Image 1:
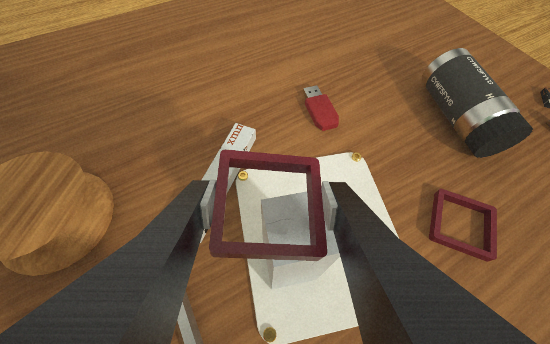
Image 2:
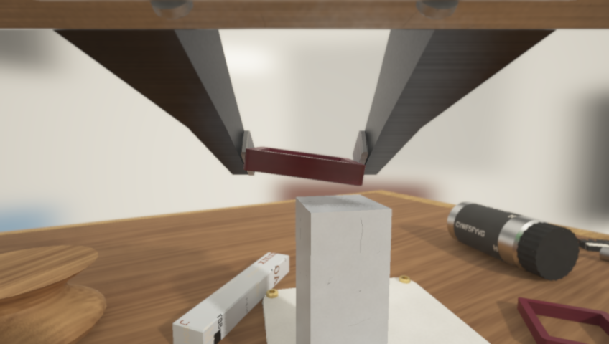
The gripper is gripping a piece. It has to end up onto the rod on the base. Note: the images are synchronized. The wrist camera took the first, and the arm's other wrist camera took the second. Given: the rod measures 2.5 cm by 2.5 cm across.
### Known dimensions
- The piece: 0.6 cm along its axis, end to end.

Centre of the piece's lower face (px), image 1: (267, 206)
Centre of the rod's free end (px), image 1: (300, 224)
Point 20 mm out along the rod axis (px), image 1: (307, 202)
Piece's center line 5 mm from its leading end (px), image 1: (270, 200)
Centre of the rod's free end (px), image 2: (338, 202)
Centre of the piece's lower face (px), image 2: (303, 172)
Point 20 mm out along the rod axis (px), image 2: (339, 142)
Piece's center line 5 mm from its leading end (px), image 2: (305, 157)
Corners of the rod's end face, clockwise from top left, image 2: (295, 196), (359, 194), (391, 208), (310, 213)
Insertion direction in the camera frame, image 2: [0.00, 0.99, 0.10]
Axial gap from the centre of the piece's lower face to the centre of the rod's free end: 9.9 mm
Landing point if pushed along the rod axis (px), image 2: (303, 200)
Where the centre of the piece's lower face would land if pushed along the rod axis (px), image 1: (267, 217)

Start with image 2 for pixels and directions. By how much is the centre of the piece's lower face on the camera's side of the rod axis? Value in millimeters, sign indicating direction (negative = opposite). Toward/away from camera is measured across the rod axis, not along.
-2.1

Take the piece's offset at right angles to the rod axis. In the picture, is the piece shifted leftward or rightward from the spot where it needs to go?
It's shifted leftward.

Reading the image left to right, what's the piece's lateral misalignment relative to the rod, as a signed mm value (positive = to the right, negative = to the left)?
-12.1 mm

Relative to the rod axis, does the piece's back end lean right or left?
Right

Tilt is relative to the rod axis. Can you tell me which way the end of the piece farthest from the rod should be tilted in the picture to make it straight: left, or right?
Left

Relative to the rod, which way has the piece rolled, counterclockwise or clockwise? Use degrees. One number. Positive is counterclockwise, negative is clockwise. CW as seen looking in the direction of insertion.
-12
